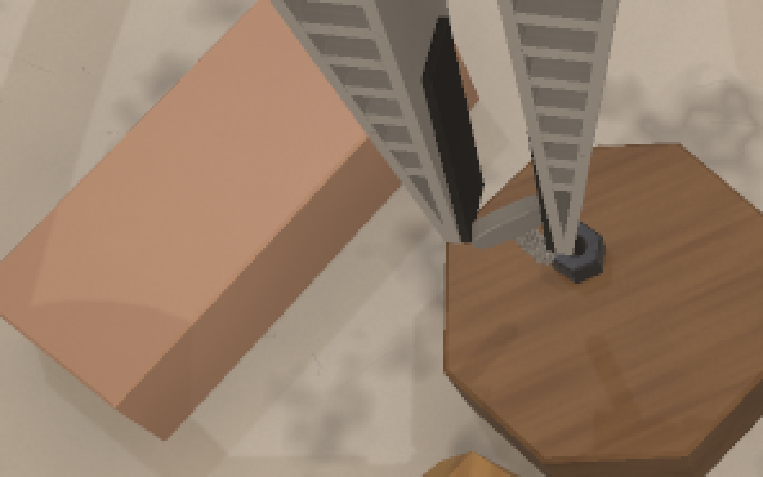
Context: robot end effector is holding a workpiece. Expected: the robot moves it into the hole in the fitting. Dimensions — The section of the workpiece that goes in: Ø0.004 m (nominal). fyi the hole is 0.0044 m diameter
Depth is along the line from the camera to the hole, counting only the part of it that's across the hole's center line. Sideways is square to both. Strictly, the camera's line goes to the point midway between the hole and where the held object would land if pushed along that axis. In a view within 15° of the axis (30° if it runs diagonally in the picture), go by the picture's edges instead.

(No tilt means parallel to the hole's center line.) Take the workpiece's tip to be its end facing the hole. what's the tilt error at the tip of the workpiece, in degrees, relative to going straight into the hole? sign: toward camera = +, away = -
-13°
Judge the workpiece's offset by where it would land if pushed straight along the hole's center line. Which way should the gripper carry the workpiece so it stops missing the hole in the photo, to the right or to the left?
It should carry it to the right.
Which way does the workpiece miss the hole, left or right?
left
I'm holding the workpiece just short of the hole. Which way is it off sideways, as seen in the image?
Left.
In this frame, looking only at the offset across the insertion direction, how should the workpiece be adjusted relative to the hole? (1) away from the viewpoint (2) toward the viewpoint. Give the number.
1
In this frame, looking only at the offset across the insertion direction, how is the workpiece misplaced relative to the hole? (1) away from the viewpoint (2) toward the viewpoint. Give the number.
2
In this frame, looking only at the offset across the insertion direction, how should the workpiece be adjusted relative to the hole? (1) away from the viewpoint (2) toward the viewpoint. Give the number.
1
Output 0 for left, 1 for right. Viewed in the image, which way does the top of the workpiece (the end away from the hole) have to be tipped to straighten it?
1
